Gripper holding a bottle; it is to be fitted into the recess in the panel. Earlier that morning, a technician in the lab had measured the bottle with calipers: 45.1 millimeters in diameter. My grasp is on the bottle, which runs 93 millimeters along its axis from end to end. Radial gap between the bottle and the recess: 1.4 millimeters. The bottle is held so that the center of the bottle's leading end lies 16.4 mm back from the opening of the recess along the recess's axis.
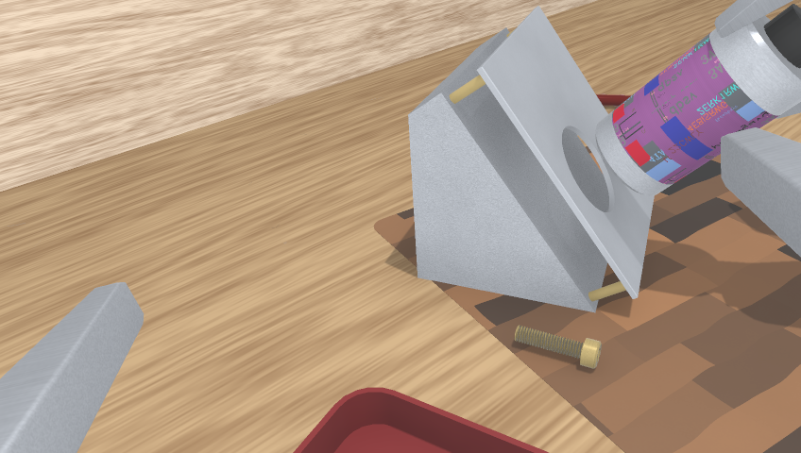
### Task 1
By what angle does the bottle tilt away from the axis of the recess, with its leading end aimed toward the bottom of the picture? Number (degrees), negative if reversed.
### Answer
10.0
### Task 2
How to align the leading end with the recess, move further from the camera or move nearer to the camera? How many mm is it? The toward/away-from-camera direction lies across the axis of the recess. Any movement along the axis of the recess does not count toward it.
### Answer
nearer, 6 mm
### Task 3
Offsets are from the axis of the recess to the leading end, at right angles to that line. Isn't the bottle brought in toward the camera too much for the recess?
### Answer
No
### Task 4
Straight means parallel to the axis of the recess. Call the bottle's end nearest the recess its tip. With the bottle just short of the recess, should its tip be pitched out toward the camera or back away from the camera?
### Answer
Out toward the camera
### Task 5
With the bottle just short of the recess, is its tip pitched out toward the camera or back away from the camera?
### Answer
Back away from the camera
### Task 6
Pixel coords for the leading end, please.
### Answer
[625, 159]
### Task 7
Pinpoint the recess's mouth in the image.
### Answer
[588, 168]
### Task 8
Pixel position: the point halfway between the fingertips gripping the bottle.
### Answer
[744, 72]
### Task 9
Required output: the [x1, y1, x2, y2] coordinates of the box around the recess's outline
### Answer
[561, 125, 614, 212]
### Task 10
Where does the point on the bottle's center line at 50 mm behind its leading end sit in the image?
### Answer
[715, 94]
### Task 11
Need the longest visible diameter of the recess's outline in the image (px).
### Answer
95 px
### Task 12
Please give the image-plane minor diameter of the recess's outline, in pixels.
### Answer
34 px
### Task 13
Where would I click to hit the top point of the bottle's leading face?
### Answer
[601, 125]
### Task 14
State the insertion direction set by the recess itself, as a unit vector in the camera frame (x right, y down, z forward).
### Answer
[-0.71, 0.37, 0.60]
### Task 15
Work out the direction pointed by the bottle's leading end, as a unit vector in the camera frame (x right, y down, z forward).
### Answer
[-0.55, 0.49, 0.68]
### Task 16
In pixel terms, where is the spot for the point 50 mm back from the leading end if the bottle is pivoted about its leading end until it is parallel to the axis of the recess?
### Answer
[729, 110]
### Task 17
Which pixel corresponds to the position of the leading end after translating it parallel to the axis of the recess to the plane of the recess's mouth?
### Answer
[595, 173]
